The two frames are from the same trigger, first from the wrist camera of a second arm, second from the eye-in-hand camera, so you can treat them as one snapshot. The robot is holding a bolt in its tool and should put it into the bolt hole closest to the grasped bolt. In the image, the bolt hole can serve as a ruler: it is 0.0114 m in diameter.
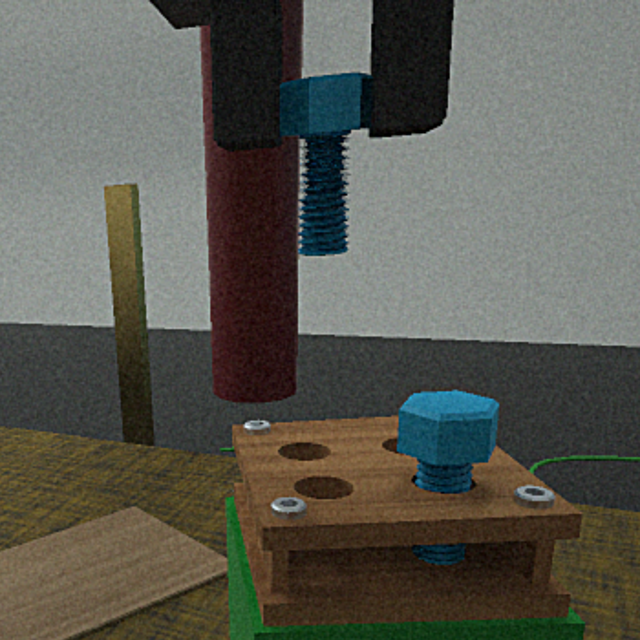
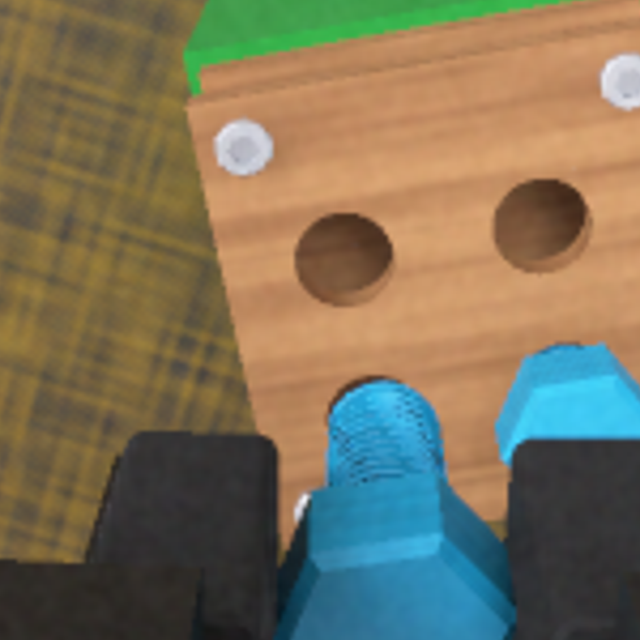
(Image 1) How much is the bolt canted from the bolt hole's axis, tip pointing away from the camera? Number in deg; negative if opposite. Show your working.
If it were straight, the bolt would be seen about 84° from end-on
It's seen about 83° from end-on
Its rear end leans 84 - 83 = 1° toward the camera, so its tip points away from the camera
=> 1

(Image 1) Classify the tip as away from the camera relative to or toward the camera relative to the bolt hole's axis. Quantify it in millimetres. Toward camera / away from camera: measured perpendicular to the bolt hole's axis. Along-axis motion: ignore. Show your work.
Image 1: tip at (322, 252), bolt hole at (304, 451)
Image 2: tip at (383, 430), bolt hole at (344, 260)
Let g be the gap along the axis, d the offset away from image 1's camera, and s the offset to the right in image 1
s ≈ 3.3 mm
In image 1 it looks 39.9 mm out along the axis: 0.94 g + 0.35 d = 39.9
In image 2 it looks 14.7 mm out along the axis: 0.34 g - 0.94 d + 0.02 s = 14.7
Solving: g = 42.5 mm, d = -0.2 mm
=> 0.2 mm toward

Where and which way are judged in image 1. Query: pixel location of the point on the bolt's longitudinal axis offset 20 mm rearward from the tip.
(324, 145)

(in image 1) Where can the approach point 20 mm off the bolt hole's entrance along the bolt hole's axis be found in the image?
(305, 363)

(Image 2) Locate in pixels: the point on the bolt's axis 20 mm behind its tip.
(390, 554)

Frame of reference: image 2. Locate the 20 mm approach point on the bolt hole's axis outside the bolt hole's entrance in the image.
(345, 328)

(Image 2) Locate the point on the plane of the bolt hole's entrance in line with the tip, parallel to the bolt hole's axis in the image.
(374, 261)

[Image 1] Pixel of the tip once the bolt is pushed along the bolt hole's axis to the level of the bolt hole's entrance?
(319, 451)
